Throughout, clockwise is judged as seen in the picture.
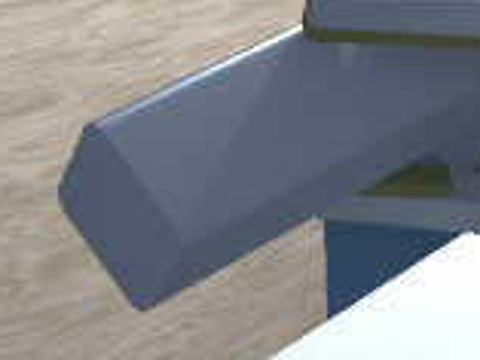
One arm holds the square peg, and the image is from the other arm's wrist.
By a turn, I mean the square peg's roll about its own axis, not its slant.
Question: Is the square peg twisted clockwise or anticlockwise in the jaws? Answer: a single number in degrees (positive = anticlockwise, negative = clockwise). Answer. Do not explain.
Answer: -20
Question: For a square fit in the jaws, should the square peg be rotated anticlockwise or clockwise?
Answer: Anticlockwise
